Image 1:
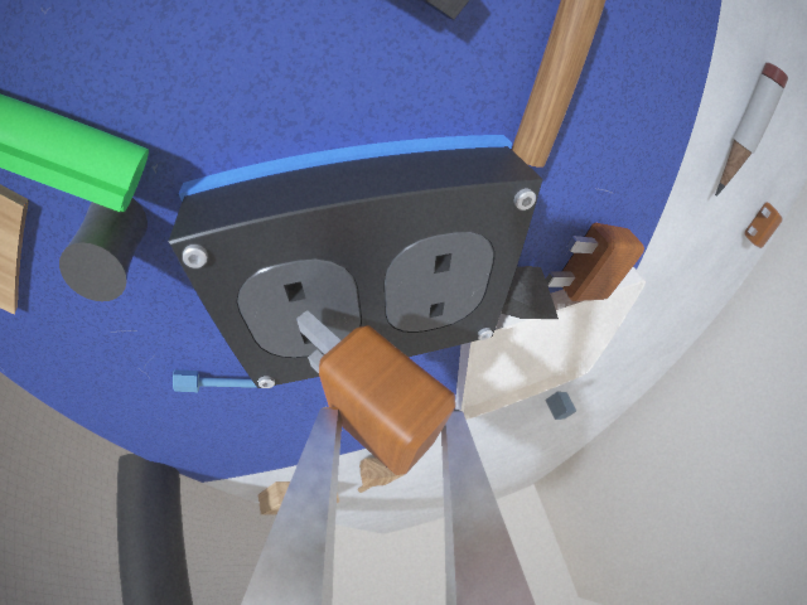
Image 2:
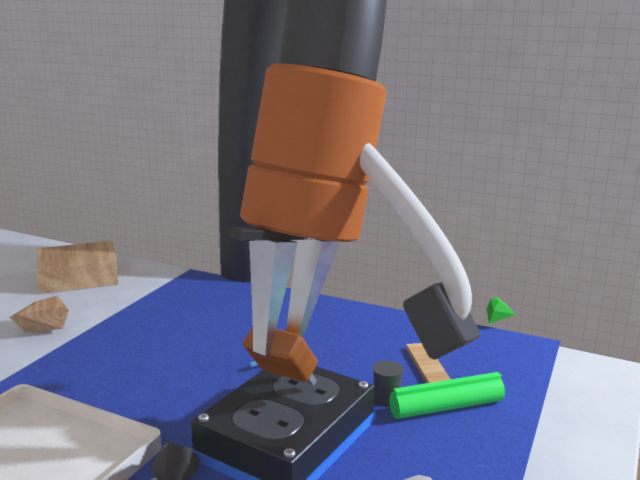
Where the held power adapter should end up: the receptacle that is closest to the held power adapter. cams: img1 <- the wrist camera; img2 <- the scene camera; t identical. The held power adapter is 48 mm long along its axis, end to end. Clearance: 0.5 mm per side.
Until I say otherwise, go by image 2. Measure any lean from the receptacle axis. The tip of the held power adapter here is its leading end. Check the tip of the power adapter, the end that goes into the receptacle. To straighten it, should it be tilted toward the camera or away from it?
Toward the camera
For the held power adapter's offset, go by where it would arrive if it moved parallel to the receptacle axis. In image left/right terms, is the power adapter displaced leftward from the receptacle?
Yes
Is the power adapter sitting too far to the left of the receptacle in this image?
Yes
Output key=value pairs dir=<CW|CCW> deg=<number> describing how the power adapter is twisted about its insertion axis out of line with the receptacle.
dir=CW deg=2
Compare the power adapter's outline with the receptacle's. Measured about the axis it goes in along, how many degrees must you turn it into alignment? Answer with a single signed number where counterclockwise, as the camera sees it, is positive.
+2 degrees
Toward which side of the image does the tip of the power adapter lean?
Right
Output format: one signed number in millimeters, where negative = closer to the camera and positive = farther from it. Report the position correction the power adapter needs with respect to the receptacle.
-3
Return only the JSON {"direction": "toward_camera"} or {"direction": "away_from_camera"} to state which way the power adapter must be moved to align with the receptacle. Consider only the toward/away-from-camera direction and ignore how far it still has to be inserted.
{"direction": "toward_camera"}
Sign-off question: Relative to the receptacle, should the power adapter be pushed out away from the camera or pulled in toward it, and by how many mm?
In toward the camera, 3 mm
